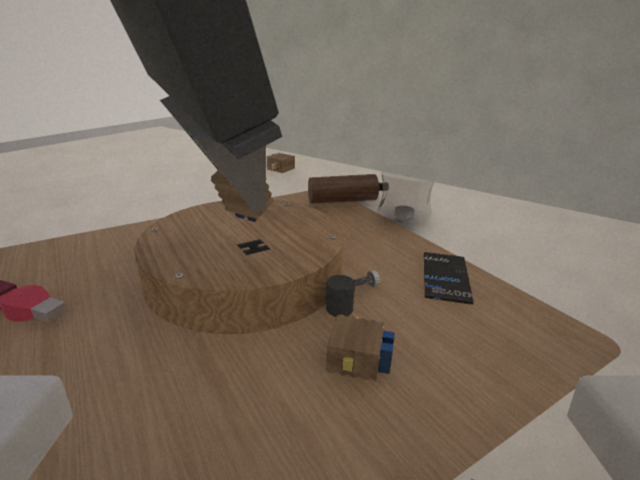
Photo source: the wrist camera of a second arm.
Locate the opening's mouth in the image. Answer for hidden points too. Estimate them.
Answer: (253, 246)
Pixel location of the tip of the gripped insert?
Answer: (252, 212)
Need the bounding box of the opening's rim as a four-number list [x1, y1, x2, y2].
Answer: [237, 240, 269, 254]
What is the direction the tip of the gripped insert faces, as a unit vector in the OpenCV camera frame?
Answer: [0.20, 0.70, 0.69]
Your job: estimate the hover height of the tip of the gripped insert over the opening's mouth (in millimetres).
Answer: 24.4 mm
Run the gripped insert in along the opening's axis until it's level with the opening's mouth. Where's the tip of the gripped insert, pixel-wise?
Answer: (254, 245)
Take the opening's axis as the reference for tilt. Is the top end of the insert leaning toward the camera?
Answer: Yes
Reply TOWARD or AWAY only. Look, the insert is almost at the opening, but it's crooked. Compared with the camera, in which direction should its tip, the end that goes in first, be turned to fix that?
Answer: TOWARD
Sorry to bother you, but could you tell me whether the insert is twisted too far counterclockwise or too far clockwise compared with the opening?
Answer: Counterclockwise
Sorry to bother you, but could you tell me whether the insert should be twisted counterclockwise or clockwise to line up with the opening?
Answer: Clockwise
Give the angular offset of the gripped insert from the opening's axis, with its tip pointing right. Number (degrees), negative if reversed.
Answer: 16
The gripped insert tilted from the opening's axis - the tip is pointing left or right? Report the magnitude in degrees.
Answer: Right, 16 degrees
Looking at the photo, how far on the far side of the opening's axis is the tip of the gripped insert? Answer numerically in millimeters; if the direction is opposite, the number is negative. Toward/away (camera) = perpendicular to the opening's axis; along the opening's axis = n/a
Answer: 2.1
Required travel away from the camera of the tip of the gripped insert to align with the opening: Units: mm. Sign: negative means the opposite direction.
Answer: -2.1
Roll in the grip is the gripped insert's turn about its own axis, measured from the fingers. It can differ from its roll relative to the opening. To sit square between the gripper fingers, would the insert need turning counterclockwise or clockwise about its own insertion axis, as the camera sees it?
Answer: Clockwise
